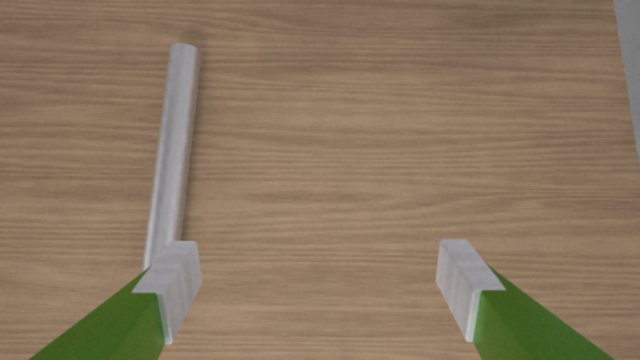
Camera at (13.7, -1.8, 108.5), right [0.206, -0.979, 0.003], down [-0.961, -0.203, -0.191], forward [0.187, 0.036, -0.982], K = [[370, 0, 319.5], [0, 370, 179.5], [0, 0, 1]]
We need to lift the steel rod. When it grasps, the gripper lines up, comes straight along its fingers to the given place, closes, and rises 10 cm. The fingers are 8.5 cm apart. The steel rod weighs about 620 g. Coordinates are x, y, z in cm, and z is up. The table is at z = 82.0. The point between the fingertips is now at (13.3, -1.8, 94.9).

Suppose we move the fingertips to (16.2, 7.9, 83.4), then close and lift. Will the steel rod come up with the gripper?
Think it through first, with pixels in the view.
Open fingertips: (126, 185) and (250, 184)
Their height above the table: 1.4 cm
Way in: clear.
The fingers overlap it by 1.4 cm from their tips.
Width at the pads: 2.2 cm
Once gripped, the pads press on it head-on.
Weight: about 620 g
Center of mass: (170, 181)
The pads can hold that.
Answer: Yes
